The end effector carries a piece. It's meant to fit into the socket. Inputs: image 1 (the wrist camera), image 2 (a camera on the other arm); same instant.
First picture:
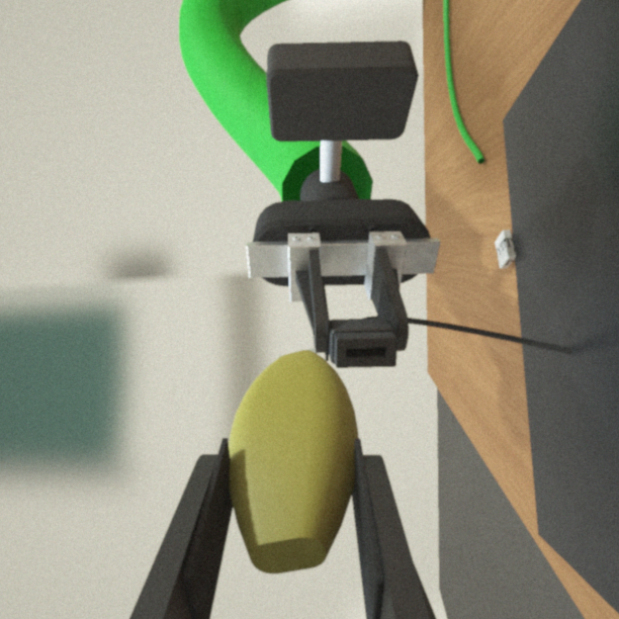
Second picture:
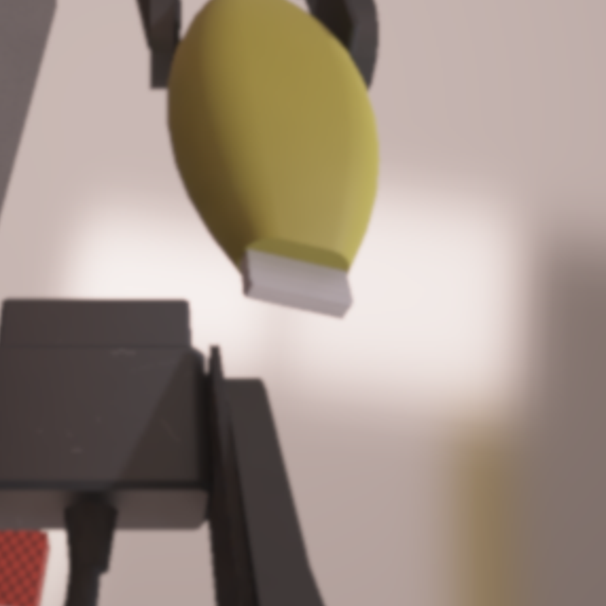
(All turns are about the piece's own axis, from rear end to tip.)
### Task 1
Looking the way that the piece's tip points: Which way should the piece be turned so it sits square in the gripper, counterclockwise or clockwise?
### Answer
Clockwise

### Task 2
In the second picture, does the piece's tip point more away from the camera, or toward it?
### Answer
Toward
